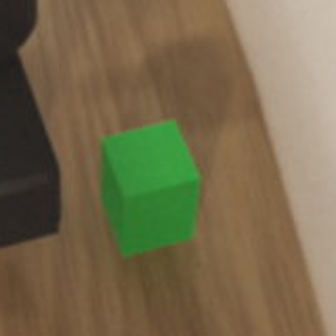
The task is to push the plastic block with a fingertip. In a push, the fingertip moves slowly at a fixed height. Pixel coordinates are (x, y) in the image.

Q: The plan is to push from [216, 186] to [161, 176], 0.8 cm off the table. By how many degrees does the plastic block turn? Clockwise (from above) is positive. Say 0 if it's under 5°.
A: -19
